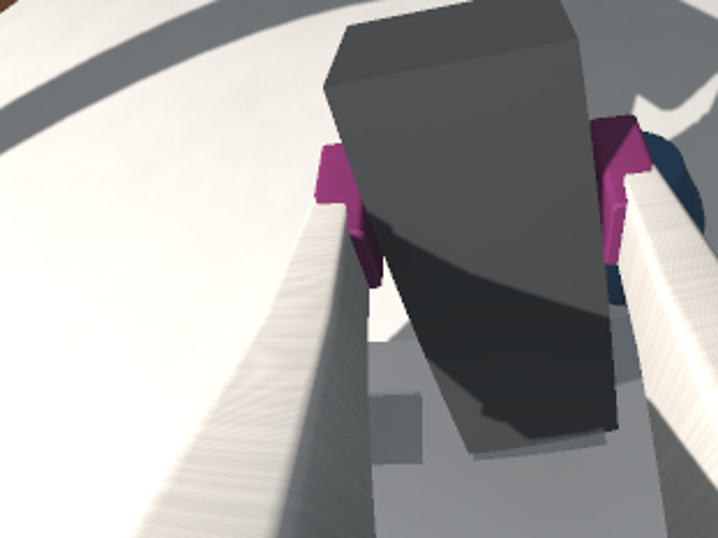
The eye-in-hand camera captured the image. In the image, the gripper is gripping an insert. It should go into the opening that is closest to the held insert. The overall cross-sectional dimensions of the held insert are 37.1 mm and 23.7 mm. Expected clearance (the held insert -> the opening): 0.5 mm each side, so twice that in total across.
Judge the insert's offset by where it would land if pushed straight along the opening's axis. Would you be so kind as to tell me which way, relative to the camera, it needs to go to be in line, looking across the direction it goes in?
Away from the camera
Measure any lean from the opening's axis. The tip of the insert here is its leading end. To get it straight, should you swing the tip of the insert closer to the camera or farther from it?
farther
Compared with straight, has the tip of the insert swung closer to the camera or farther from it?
closer
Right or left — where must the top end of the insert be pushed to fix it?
It must be pushed to the right.
